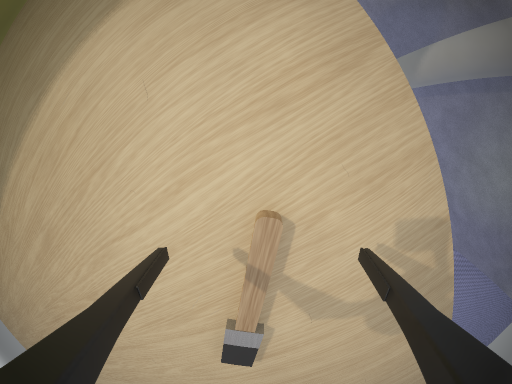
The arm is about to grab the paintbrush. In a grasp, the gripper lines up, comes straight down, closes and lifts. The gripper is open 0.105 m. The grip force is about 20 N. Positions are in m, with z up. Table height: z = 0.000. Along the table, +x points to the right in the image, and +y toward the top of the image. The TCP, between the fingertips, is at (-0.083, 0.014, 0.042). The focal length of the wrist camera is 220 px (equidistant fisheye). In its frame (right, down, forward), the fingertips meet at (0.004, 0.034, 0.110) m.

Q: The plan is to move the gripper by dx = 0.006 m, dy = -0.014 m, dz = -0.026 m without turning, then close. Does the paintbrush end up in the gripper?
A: No

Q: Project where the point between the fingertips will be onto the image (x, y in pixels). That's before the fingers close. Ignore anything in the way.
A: (272, 253)

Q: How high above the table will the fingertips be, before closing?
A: 0.016 m
